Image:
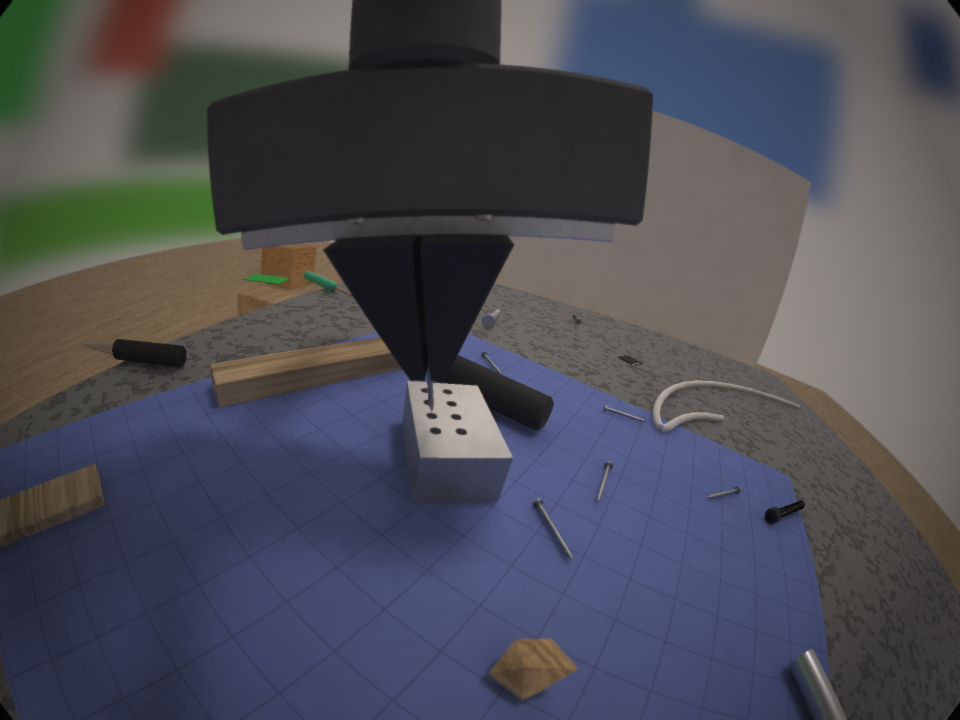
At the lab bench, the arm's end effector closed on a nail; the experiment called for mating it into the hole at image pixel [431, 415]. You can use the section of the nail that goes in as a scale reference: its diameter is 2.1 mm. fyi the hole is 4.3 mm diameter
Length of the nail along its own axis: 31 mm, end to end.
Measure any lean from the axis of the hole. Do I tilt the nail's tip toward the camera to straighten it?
Yes.

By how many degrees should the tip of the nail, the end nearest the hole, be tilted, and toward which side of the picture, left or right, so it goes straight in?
11° to the left

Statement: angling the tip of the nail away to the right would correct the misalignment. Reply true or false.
false

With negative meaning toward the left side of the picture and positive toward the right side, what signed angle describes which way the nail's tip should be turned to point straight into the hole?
-11°

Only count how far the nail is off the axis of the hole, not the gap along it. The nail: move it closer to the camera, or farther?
Farther

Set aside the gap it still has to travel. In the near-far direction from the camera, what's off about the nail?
It's too near the camera.

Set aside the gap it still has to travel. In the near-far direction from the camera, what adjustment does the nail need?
Move it farther from the camera.
